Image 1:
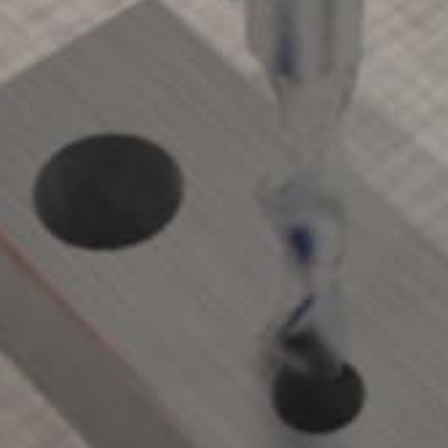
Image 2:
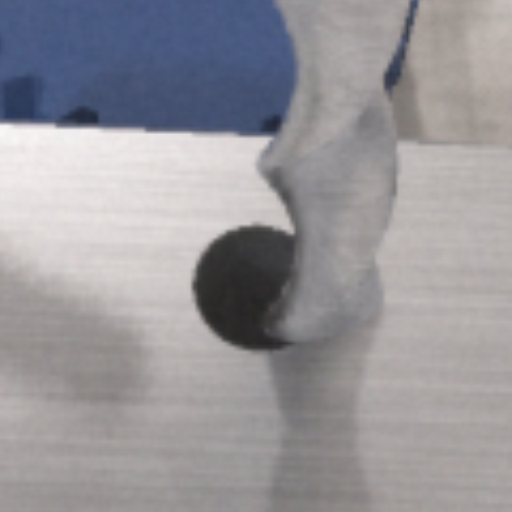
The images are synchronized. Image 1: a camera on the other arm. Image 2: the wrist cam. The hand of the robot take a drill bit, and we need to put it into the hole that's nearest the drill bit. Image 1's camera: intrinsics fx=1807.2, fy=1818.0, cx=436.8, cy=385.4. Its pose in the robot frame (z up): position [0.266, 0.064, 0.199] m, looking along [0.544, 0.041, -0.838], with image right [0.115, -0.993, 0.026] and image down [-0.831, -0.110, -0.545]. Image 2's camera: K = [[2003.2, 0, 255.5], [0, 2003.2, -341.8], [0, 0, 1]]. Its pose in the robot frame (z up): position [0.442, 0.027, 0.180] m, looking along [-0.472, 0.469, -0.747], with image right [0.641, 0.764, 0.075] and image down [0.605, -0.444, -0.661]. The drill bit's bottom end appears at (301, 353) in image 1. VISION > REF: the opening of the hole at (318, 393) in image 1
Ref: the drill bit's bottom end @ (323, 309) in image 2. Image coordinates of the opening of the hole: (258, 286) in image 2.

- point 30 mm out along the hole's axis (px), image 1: (310, 251)
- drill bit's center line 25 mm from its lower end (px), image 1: (302, 248)
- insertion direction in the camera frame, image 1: [-0.03, 0.54, 0.84]
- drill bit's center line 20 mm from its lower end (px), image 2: (325, 204)
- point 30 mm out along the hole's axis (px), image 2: (286, 129)
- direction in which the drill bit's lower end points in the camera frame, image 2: [0.01, 0.68, 0.73]
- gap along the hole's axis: 0.6 mm
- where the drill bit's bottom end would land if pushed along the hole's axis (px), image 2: (322, 312)
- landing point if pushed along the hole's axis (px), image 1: (301, 355)

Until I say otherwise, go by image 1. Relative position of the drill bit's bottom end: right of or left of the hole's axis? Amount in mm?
1.9 mm left

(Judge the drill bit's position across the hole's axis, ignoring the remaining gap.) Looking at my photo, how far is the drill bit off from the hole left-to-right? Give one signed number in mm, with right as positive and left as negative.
-1.9 mm

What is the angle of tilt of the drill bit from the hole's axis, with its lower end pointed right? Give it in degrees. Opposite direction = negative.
-2.1

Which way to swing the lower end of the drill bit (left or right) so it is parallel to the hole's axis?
right

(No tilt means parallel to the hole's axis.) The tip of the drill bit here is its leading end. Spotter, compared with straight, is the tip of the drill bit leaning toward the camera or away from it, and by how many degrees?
Away from the camera, 4.8°

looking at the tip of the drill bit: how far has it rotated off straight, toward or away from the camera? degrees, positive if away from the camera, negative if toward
+4.8°

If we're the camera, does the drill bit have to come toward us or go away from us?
toward us
